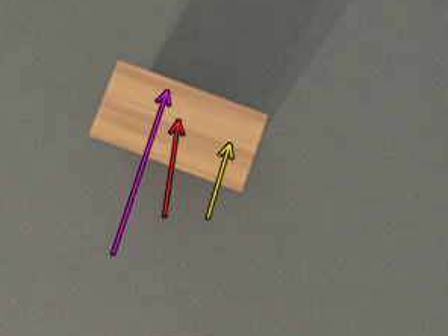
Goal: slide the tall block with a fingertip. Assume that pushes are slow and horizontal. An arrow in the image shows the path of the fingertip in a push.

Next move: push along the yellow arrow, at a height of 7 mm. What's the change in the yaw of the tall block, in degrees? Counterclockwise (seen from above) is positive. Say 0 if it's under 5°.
20
